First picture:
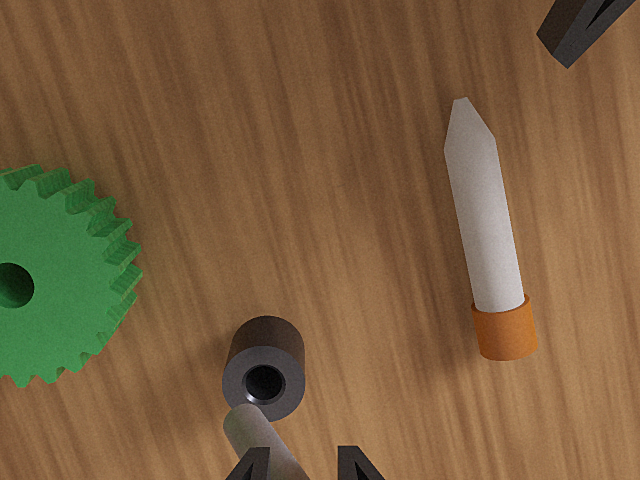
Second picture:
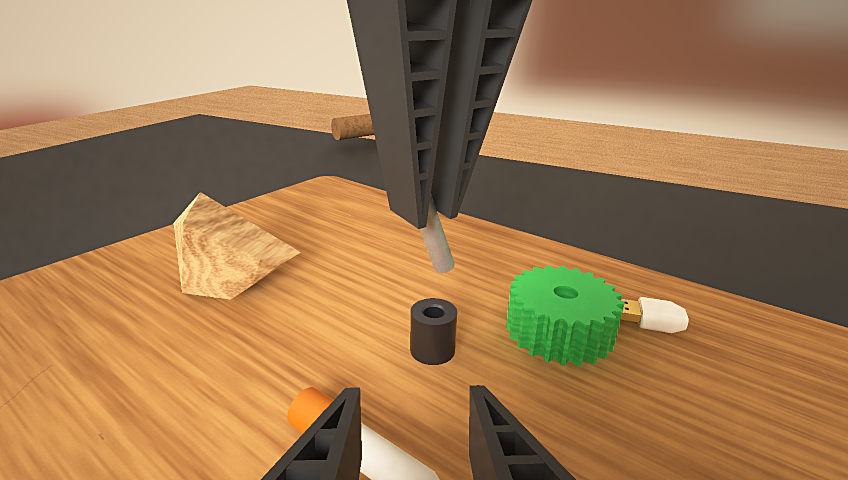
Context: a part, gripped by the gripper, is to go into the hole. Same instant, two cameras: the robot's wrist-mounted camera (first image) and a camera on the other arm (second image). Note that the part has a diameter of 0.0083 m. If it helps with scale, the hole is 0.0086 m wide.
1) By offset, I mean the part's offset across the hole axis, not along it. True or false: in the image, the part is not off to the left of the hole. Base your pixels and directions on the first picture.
False
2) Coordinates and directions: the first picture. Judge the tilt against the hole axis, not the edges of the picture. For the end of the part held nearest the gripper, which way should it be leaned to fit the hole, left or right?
left
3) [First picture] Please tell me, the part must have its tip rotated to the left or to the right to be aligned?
To the right.
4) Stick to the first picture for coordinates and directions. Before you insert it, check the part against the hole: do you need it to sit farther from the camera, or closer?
Farther
